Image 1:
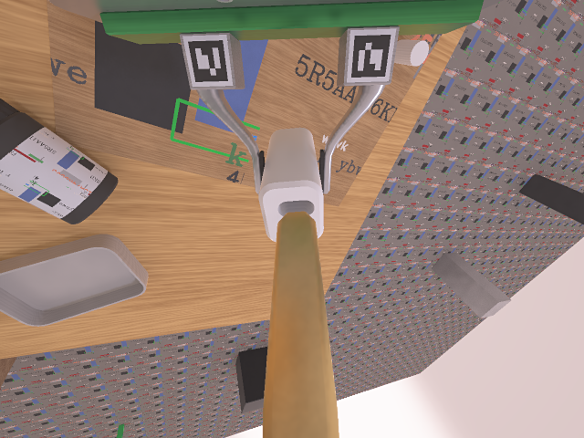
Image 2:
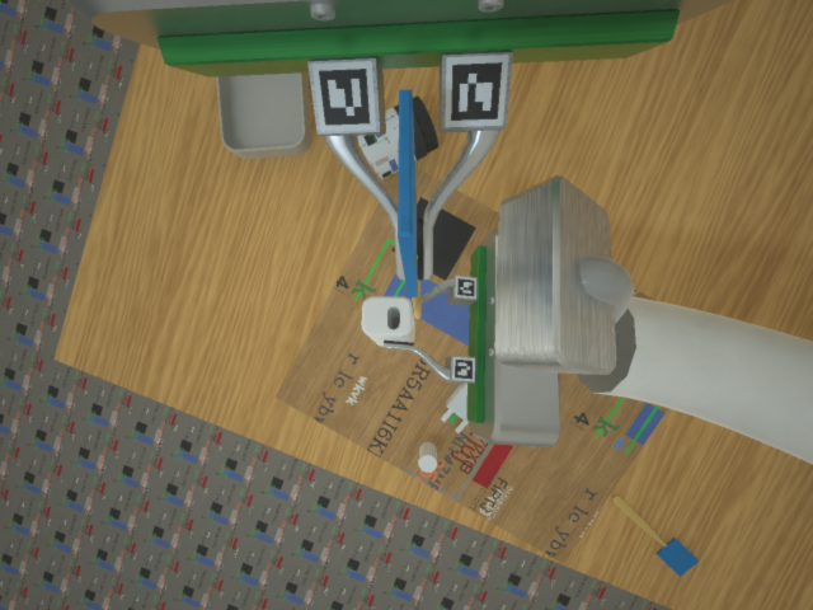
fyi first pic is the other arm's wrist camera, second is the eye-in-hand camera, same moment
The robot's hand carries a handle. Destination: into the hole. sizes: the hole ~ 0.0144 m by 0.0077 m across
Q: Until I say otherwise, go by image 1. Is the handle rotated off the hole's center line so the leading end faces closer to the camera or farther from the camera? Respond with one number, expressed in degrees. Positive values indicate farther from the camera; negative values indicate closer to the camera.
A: 0
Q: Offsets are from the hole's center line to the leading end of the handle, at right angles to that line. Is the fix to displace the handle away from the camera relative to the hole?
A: Yes
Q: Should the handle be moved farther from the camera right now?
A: Yes
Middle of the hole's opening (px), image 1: (296, 208)
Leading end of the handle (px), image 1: (296, 214)
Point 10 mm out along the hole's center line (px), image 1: (296, 225)
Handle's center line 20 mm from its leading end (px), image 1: (297, 273)
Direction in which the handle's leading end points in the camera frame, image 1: [0.00, -0.63, 0.78]
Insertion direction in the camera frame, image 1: [0.00, -0.63, 0.78]
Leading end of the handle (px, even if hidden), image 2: (417, 311)
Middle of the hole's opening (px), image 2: (393, 318)
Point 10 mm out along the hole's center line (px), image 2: (392, 314)
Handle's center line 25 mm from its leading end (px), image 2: (416, 299)
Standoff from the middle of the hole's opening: 23.3 mm
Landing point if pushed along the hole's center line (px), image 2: (418, 319)
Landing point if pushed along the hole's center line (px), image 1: (295, 173)
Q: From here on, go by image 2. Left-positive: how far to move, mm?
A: 15.3 mm
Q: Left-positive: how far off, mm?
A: -15.3 mm
